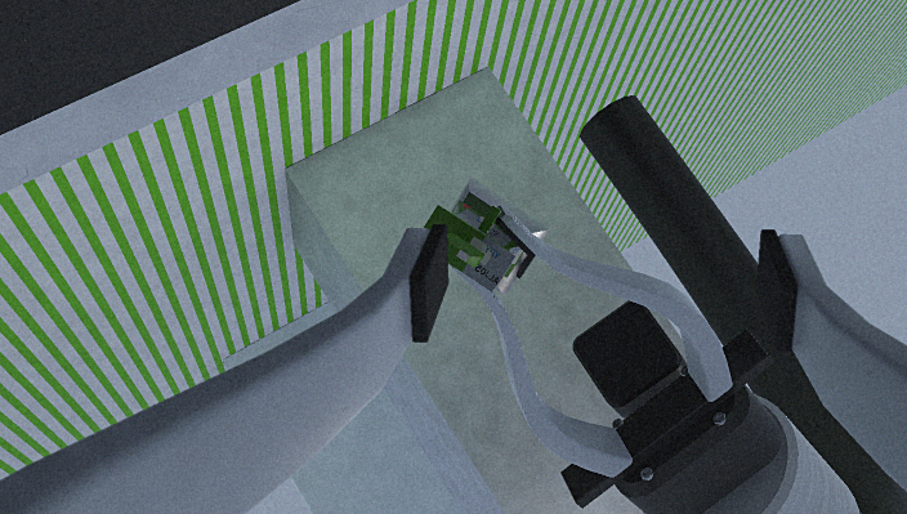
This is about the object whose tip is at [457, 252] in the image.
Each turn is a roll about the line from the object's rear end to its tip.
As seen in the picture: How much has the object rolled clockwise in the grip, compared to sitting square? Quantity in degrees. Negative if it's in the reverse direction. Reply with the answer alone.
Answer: -17

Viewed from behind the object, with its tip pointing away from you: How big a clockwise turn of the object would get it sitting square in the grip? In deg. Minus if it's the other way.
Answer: -17

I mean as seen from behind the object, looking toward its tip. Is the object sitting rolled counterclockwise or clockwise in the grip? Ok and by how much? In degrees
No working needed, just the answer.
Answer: 17 deg clockwise

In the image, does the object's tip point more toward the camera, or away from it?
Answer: toward

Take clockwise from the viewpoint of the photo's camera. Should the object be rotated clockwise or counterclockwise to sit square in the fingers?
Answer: clockwise
